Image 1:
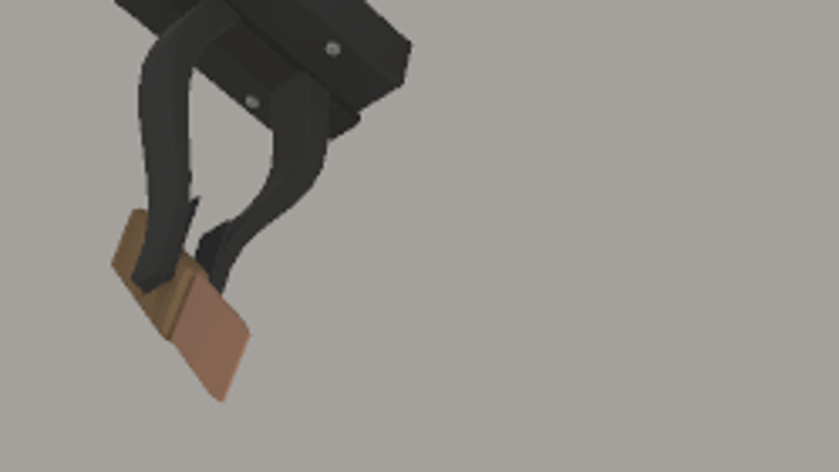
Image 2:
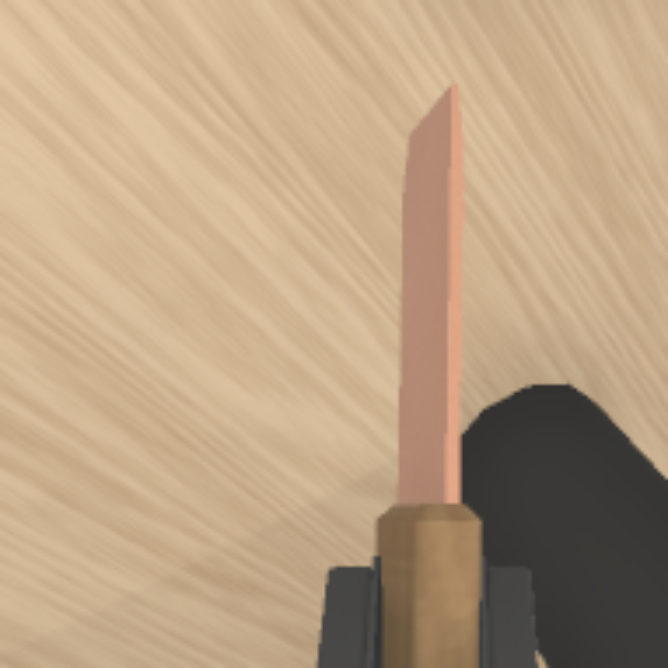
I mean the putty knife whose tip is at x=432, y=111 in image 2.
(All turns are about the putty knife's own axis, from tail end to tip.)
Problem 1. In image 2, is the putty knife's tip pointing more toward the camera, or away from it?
Away
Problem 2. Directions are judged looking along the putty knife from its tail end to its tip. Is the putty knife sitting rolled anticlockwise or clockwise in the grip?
Clockwise
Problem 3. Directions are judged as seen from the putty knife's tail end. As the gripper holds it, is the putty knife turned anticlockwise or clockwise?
Clockwise
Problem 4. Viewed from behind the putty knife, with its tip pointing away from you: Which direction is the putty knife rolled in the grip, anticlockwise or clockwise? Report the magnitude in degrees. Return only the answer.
Clockwise, 18°
